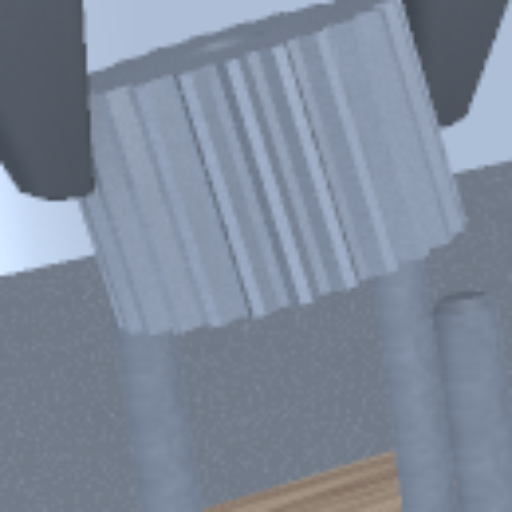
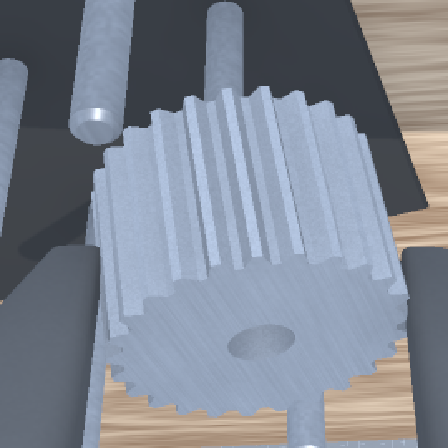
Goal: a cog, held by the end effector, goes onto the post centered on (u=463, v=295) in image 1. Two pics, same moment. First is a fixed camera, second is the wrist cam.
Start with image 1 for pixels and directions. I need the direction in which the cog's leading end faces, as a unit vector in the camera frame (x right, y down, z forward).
[0.26, 0.95, 0.19]
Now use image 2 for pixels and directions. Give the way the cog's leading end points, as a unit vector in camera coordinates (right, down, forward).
[-0.16, -0.77, 0.62]
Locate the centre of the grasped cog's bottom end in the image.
(232, 181)
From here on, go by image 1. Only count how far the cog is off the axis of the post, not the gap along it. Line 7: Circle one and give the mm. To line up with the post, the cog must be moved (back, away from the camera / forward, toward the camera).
Back, away from the camera, 7 mm
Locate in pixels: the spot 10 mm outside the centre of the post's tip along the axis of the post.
(450, 199)
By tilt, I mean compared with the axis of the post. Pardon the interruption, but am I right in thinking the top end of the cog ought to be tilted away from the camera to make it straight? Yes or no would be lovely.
Yes
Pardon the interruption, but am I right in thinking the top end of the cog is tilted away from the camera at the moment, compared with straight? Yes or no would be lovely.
No
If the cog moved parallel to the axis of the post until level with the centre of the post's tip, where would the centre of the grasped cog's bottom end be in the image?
(302, 329)
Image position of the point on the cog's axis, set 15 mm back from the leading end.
(249, 126)
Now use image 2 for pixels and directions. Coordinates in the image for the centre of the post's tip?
(95, 132)
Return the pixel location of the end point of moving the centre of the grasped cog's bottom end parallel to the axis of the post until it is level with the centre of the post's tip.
(233, 146)
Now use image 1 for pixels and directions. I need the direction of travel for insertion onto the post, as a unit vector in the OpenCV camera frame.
[0.11, 0.98, 0.15]
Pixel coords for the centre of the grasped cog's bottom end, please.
(294, 271)
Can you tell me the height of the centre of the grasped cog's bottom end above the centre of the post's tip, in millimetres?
6
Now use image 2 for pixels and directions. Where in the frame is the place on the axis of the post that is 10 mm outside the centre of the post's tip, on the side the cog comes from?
(88, 193)
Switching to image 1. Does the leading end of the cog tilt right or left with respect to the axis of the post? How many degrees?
9° right
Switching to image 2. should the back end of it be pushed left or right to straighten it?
left
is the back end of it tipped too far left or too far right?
right
